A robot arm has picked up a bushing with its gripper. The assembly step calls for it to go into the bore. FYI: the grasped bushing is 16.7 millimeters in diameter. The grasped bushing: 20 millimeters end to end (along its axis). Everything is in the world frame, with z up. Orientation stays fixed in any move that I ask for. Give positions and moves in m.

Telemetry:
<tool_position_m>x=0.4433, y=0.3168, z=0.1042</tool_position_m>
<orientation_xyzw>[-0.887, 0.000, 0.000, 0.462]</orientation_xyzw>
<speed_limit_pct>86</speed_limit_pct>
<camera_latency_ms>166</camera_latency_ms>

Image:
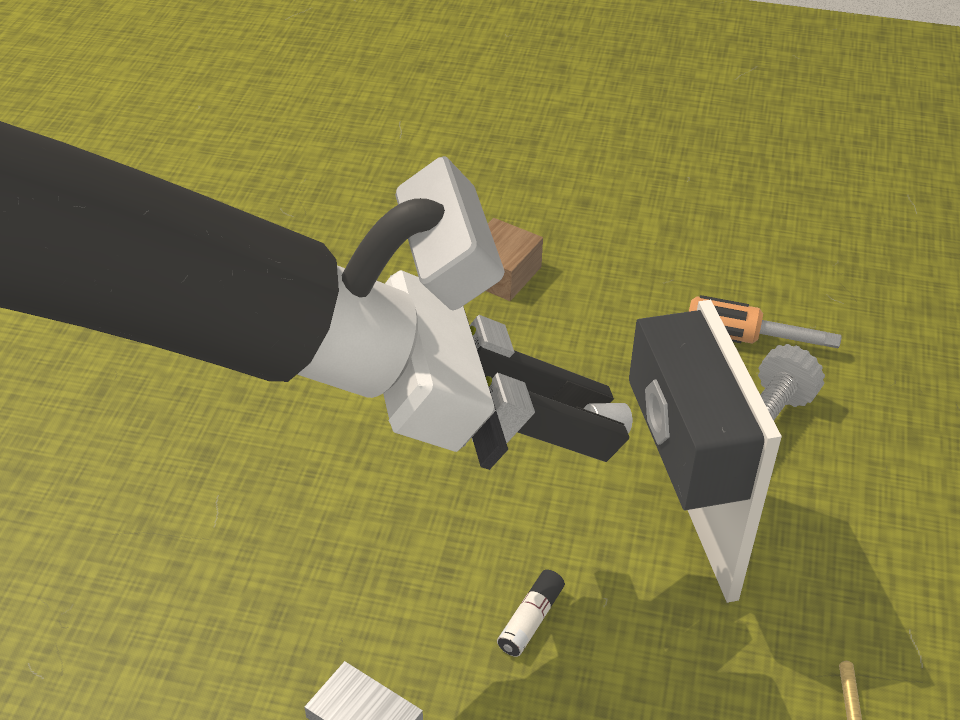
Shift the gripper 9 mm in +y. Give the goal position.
x=0.4433, y=0.3258, z=0.1042
